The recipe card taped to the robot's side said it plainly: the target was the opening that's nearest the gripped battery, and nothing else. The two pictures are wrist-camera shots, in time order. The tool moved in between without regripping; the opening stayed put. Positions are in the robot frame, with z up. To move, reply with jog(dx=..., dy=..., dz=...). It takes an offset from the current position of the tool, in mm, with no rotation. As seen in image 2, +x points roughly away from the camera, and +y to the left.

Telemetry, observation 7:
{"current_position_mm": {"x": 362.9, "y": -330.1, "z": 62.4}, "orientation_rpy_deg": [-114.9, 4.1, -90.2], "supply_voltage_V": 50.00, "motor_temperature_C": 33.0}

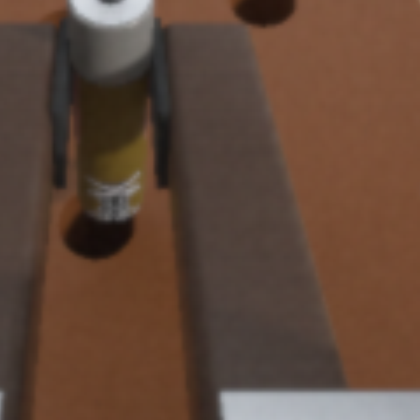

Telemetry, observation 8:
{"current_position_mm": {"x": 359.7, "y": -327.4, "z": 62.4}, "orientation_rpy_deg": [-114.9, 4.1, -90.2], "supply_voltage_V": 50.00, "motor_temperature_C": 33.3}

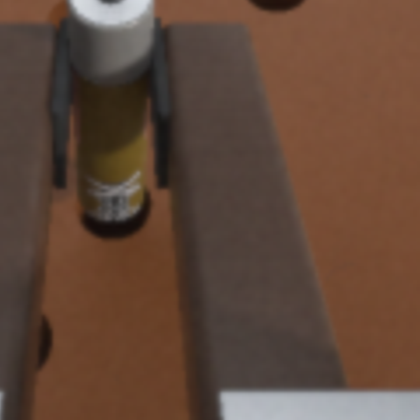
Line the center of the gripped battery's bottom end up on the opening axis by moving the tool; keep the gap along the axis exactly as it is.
jog(dx=1.3, dy=0.1, dz=0.0)
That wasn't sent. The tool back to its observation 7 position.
jog(dx=3.2, dy=-2.7, dz=0.0)
